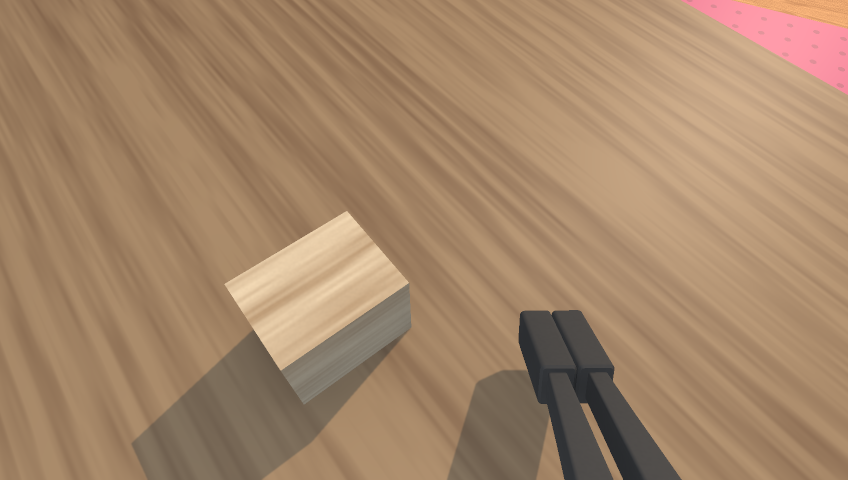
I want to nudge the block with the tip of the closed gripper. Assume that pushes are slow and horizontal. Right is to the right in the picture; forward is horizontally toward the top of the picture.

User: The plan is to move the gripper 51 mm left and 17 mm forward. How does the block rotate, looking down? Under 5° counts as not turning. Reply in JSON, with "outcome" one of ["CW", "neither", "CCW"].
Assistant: {"outcome": "CCW"}

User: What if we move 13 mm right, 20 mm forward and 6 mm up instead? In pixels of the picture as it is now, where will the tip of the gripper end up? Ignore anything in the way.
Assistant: [592, 245]

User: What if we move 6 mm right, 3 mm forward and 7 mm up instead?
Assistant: [577, 301]

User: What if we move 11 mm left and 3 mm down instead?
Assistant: [501, 331]
